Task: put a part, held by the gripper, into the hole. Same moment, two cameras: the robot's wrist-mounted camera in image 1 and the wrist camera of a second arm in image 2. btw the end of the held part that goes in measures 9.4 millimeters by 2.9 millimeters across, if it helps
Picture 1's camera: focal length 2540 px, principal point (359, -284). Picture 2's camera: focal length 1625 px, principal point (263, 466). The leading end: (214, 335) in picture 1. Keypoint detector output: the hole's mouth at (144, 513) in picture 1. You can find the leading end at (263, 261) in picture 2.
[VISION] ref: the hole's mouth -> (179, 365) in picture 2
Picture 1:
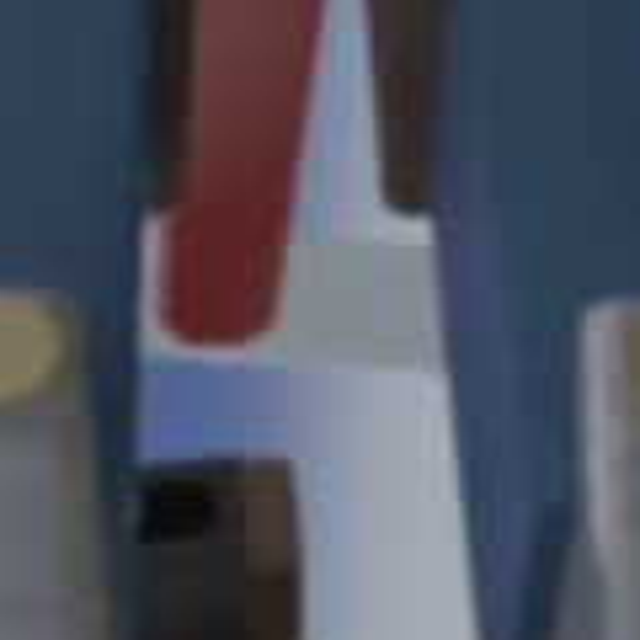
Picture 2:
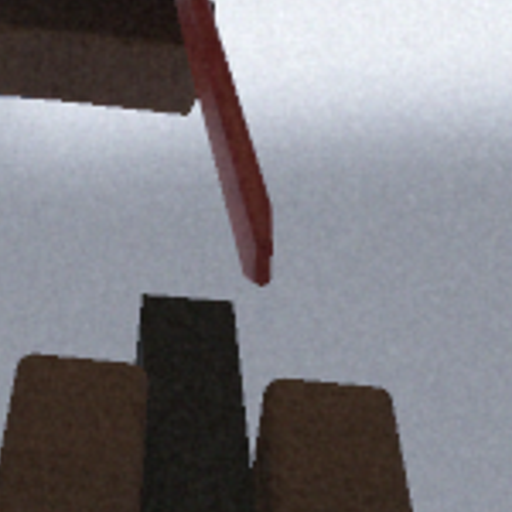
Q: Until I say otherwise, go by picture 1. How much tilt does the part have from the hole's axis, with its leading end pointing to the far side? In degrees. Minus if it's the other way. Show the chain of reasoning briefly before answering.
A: Leading end at (214, 335)
30 mm back along its center line: (235, 137)
If it were straight, that would be at (206, 106)
The difference has a component of 31.0 px to the near side
At about 12.68 px/mm, that's 31.0 / 12.68 = 2.4 mm
Its back end leans asin(2.4 / 30) = 5° that way, so its leading end points to the far side
So: 5
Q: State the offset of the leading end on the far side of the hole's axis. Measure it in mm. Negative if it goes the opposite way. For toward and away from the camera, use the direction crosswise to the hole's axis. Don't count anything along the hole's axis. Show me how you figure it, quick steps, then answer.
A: Picture 1: leading end at (214, 335), hole at (144, 513)
Picture 2: leading end at (263, 261), hole at (179, 365)
Let g be the gap along the axis, d the offset away from picture 1's camera, and s the offset to the right in picture 1
s ≈ 6.0 mm
In picture 1 it looks 12.1 mm out along the axis: 0.44 g + 0.9 d - 0.03 s = 12.1
In picture 2 it looks 10.0 mm out along the axis: 0.5 g - 0.1 d + 0.86 s = 10.0
Solving: g = 11.3 mm, d = 8.1 mm
So: 8.1
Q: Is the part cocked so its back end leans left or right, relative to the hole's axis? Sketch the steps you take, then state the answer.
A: Leading end at (214, 335)
30 mm back along its center line: (235, 137)
If it were straight, that would be at (206, 106)
The difference has a component of 26.0 px right
At about 15.15 px/mm, that's 26.0 / 15.15 = 1.7 mm
Its back end leans asin(1.7 / 30) = 3° that way, so its leading end points left
So: right
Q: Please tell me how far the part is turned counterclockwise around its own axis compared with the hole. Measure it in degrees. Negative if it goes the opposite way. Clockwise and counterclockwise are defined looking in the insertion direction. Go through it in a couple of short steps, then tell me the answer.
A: Across its leading end, its midline runs from (176, 335) to (252, 335)
Matched to the hole, that would run from (176, 338) to (252, 332)
So it's rolled about 5° clockwise
So: -5
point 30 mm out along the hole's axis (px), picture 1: (127, 310)
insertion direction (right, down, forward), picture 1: [-0.02, 0.68, 0.73]
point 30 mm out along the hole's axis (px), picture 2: (173, 229)
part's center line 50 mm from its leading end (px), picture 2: (206, 58)
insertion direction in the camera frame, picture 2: [0.07, 0.56, -0.83]
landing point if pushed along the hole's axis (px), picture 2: (271, 315)
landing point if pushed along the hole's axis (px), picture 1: (217, 408)
